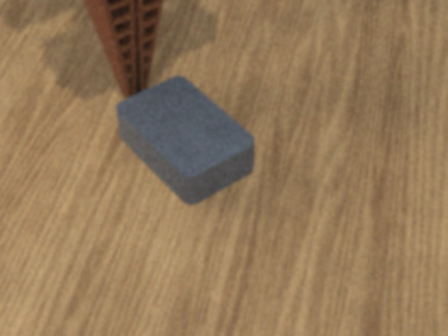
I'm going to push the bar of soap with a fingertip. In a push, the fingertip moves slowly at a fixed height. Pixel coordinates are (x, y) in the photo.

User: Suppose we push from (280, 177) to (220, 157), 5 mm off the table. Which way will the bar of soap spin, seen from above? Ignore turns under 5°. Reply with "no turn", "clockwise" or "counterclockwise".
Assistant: no turn
